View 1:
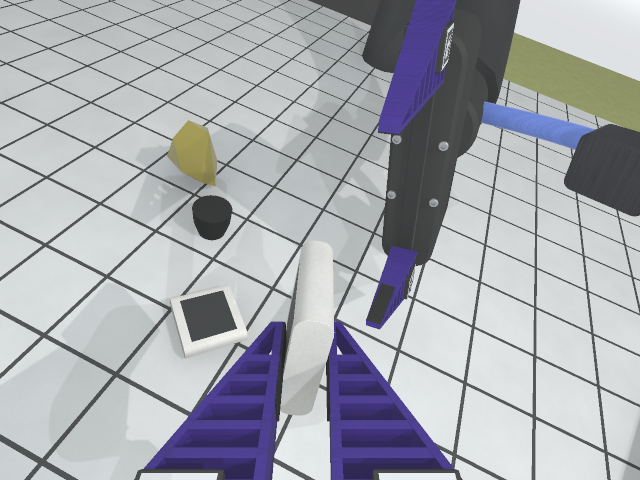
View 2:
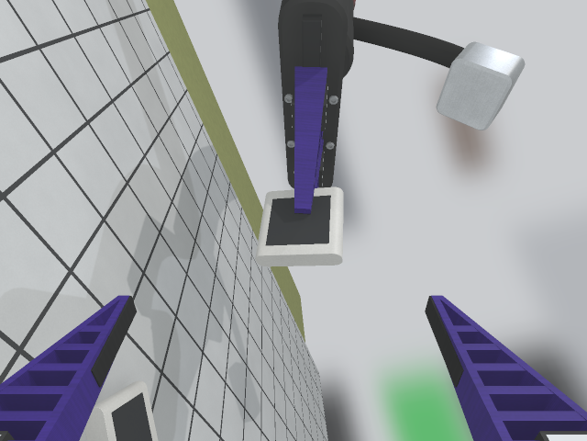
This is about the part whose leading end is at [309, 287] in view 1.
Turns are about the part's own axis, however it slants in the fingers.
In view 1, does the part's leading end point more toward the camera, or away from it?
away
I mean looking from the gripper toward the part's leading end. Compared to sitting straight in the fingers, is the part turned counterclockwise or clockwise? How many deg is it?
11° clockwise
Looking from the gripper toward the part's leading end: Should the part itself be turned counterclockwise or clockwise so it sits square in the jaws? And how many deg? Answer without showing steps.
11° counterclockwise
